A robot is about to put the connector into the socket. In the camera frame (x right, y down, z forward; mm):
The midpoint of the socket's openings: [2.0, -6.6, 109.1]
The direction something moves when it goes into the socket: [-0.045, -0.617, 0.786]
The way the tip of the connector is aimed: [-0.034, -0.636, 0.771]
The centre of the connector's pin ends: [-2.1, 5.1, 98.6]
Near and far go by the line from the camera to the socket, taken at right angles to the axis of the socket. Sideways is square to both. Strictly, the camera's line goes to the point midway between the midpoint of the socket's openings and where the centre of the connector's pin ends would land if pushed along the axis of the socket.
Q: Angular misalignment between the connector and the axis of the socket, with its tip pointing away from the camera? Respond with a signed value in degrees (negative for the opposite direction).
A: -1
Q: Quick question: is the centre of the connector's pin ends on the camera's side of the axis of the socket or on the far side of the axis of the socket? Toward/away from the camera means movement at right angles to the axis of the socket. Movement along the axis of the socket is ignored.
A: Far side
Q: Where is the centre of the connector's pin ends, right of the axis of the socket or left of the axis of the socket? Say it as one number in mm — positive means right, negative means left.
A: -4.9
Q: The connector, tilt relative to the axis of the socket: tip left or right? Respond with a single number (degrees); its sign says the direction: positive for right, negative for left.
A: +1
